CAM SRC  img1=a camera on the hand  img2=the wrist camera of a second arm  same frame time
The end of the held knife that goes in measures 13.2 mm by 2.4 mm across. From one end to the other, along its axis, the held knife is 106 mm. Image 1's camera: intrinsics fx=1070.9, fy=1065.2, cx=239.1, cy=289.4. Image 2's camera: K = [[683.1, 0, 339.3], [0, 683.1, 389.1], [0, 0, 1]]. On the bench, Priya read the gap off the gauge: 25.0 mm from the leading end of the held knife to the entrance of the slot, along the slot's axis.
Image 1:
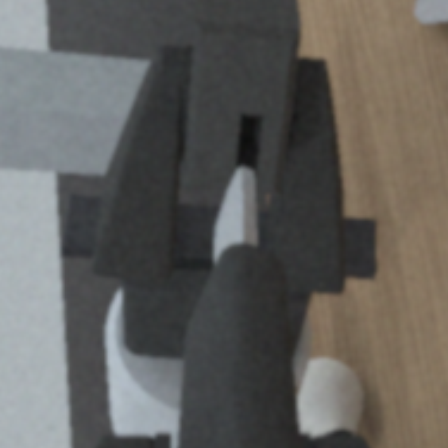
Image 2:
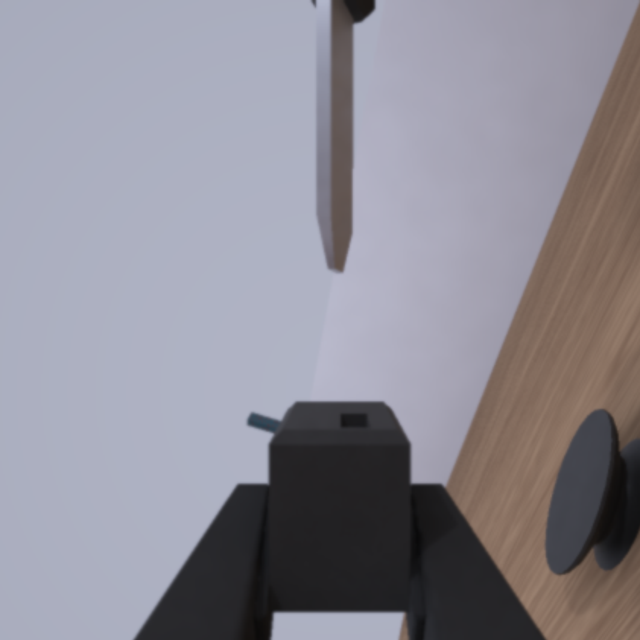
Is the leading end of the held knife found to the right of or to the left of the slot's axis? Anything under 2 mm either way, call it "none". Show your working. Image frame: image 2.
Tip at (335, 271), slot at (354, 419)
Gap along the axis ≈ 25.0 mm
Pushed straight in, it lands at (335, 416)
Its miss has a component of 18.9 px left
Scale that way ≈ 5.83 px/mm
Offset = 18.9 / 5.83 = 3.2 mm
Final answer: Left
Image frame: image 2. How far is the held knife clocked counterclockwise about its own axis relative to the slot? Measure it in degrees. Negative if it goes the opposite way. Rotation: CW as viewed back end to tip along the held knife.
-17
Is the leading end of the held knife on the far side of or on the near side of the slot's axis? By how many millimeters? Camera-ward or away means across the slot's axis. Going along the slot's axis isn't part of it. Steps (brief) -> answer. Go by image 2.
Image 2: tip at (335, 271), slot at (354, 419)
Image 1: tip at (234, 183), slot at (248, 148)
Let g be the gap along the axis, d the offset away from image 2's camera, and s the offset to the right in image 2
s ≈ -3.3 mm
In image 2 it looks 25.4 mm out along the axis: 0.99 g + 0.15 d = 25.4
In image 1 it looks 6.7 mm out along the axis: 0.44 g - 0.89 d + 0.1 s = 6.7
Solving: g = 25.0 mm, d = 4.5 mm
Final answer: Far side, 4.5 mm
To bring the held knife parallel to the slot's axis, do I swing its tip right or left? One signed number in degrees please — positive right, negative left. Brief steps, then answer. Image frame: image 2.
Tip at (335, 271)
30 mm back along its center line: (335, 94)
If it were straight, that would be at (335, 88)
The difference has a component of 0.0 px left
At about 5.96 px/mm, that's 0.0 / 5.96 = 0.0 mm
Its back end leans asin(0.0 / 30) = 0° that way
Final answer: 0
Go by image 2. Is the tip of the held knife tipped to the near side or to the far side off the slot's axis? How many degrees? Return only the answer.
Near side, 5°
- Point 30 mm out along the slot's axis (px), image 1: (249, 217)
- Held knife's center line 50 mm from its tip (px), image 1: (234, 310)
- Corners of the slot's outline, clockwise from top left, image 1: (240, 113), (263, 115), (256, 181), (234, 179)
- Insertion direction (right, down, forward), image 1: [0.00, -0.55, 0.84]
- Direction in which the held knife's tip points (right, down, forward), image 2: [0.00, 1.00, 0.02]
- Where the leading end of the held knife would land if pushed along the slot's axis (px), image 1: (235, 128)
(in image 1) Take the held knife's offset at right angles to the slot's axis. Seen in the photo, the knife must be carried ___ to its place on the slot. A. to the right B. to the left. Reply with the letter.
A
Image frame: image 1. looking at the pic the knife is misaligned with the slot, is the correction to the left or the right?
to the right
